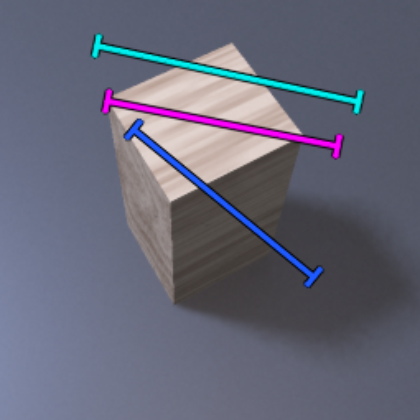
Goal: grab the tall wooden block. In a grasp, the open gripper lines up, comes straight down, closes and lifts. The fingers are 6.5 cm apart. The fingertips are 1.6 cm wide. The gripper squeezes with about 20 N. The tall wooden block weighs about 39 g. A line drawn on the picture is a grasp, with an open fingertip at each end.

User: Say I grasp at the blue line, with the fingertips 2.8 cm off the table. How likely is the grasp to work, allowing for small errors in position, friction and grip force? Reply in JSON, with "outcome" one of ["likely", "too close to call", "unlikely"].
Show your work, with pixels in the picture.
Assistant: Open fingertips: [133, 129] and [313, 277]
Way in: clear.
The fingers overlap it by 3.8 cm from their tips.
Width at the pads: 3.4 cm
Once gripped, the pads press on it about 5° from head-on.
Weight: about 39 g
Center of mass: [200, 187], 0.3 cm horizontally from the middle of where it's gripped
The pads can hold that.
Answer: {"outcome": "likely"}
